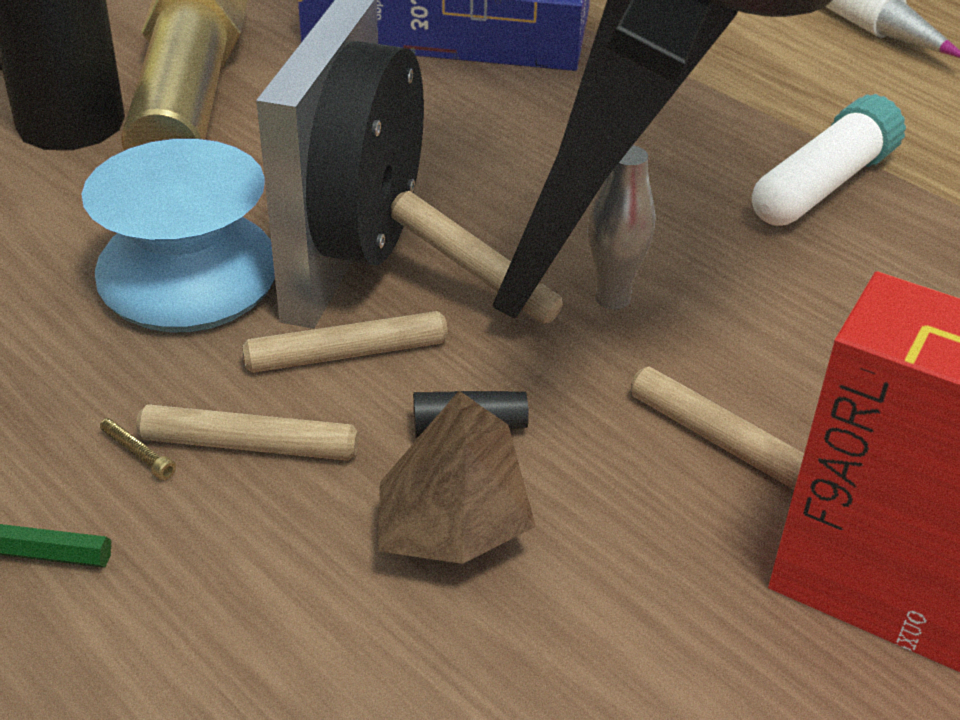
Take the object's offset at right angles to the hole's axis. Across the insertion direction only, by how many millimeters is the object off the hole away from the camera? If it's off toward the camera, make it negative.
+9.4 mm
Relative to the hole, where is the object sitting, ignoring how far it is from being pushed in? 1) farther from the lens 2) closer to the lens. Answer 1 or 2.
1
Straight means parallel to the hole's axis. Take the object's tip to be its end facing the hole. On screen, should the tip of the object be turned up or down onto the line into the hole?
down
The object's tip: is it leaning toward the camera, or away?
away
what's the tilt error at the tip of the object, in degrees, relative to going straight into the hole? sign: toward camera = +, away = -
-2°
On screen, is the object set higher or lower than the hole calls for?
lower
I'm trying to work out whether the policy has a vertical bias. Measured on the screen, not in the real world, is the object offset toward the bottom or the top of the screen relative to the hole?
Bottom
